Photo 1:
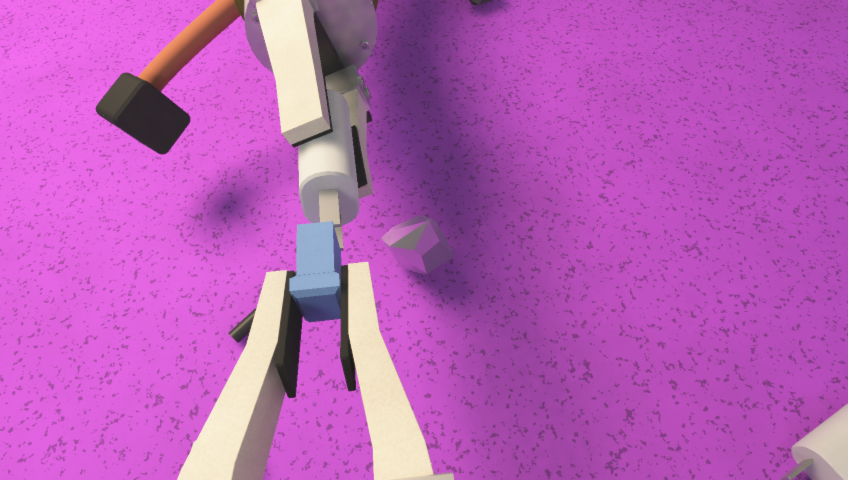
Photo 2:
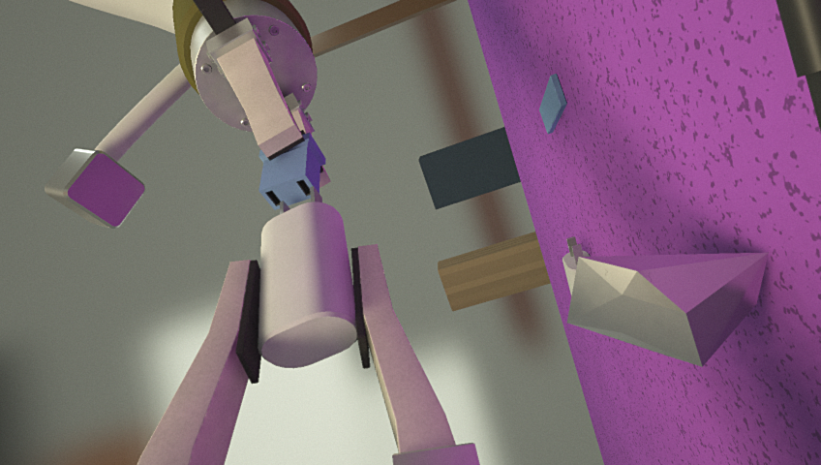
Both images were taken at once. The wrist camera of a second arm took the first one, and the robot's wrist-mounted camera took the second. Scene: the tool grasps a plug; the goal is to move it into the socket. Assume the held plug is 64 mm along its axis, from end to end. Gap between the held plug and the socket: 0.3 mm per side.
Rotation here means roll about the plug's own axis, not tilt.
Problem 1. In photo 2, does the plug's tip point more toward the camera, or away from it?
Away
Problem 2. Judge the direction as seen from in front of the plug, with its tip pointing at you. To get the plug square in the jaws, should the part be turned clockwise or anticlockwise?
Anticlockwise
